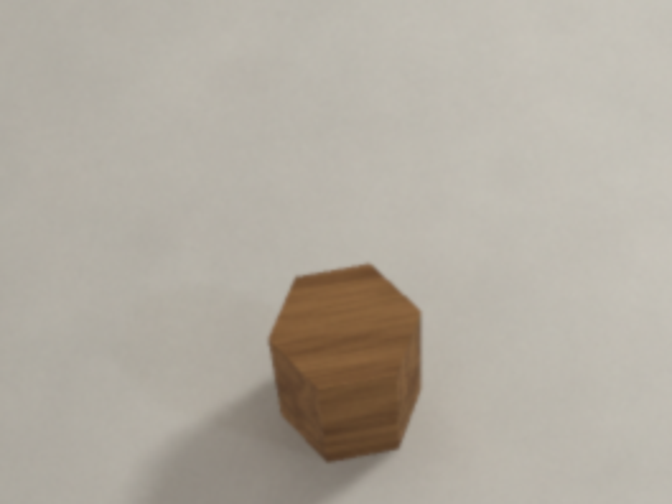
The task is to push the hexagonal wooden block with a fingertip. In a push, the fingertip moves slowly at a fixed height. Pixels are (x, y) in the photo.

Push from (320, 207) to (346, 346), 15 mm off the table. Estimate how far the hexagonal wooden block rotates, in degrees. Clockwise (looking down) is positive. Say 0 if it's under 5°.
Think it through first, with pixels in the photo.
In the photo, it goes mostly down.
The center of mass is at (348, 365). Projected to the push's height, it's at (349, 377).
The push's line passes through the center of mass.
Pushing down, through the center of mass, slides it with almost no turn.
Answer: 0
